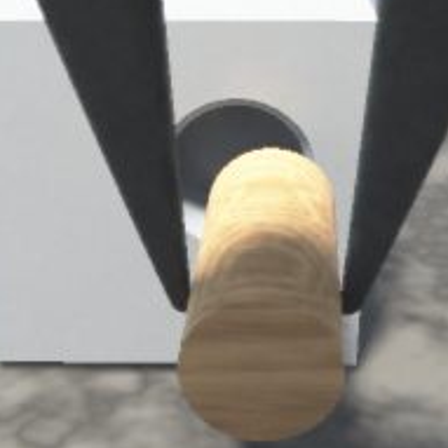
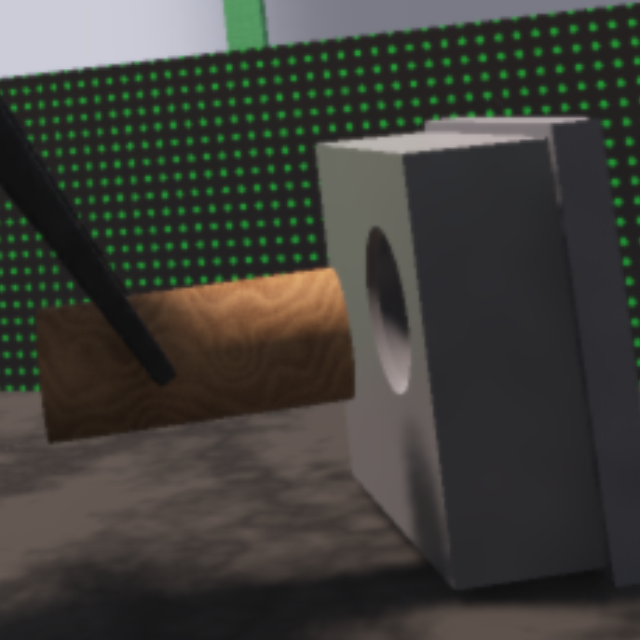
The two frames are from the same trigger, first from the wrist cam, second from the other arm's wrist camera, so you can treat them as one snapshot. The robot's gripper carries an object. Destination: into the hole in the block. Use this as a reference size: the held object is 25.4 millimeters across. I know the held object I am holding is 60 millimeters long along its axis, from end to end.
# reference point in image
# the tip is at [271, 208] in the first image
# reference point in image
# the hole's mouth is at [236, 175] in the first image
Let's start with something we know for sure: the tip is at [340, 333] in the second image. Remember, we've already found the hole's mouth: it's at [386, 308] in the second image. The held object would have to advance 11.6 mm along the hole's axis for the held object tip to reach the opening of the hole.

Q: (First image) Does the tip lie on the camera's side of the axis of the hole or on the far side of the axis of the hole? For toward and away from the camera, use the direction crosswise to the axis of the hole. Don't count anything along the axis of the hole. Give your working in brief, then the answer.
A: The first image: tip at [271, 208], hole at [236, 175]
The second image: tip at [340, 333], hole at [386, 308]
Let g be the gap along the axis, d the offset away from the first image's camera, and s the offset to the right in the first image
s ≈ 7.2 mm
In the first image it looks 6.2 mm out along the axis: 0.37 g + 0.93 d - 0.04 s = 6.2
In the second image it looks 9.8 mm out along the axis: 0.97 g + 0.03 d - 0.22 s = 9.8
Solving: g = 11.7 mm, d = 2.3 mm
So: Far side
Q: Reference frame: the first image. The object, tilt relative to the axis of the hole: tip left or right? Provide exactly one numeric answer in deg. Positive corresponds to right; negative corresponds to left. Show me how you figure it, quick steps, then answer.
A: Tip at [271, 208]
50 mm back along its center line: [262, 339]
If it were straight, that would be at [276, 333]
The difference has a component of 13.5 px left
At about 6.3 px/mm, that's 13.5 / 6.3 = 2.1 mm
Its tail end leans asin(2.1 / 50) = 2° that way, so its tip points right
So: 2
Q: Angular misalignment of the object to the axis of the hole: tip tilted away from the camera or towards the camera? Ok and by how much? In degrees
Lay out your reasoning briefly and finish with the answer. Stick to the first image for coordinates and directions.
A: If it were straight, the object would be seen about 23° from end-on
It's seen about 25° from end-on
Its tail end leans 25 - 23 = 2° away from the camera, so its tip points towards the camera
So: Towards, 2 degrees
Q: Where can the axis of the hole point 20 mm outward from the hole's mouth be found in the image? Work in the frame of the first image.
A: [235, 213]
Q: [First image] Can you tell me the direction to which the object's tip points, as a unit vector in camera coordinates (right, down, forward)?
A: [0.07, -0.47, 0.88]
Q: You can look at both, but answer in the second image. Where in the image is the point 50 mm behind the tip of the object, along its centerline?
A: [92, 368]
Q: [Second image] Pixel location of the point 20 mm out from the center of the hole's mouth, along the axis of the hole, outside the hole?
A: [292, 320]
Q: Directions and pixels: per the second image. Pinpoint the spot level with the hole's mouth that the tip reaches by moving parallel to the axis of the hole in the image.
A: [397, 325]
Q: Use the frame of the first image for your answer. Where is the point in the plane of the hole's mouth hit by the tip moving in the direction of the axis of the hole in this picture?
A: [270, 186]
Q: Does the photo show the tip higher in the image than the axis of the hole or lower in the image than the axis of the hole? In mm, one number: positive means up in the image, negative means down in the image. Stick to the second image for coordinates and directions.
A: -3.5
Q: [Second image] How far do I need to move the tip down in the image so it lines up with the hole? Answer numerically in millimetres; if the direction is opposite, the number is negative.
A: -3.5
